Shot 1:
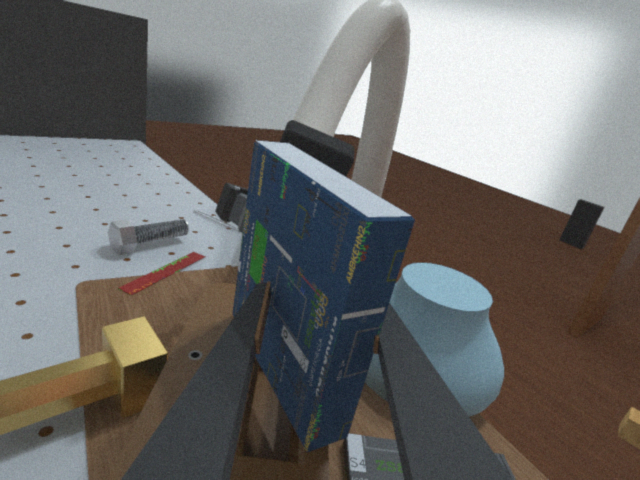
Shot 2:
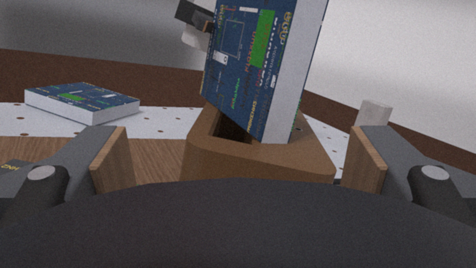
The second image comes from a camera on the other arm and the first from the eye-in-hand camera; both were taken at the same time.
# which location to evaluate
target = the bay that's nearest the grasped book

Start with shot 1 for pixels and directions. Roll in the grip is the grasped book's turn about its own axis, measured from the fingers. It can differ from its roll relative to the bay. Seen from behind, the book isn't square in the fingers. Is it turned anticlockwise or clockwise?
anticlockwise
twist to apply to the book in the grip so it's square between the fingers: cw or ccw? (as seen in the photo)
cw
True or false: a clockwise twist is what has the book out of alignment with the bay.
False
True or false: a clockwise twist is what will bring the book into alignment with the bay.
True
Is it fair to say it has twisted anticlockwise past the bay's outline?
Yes
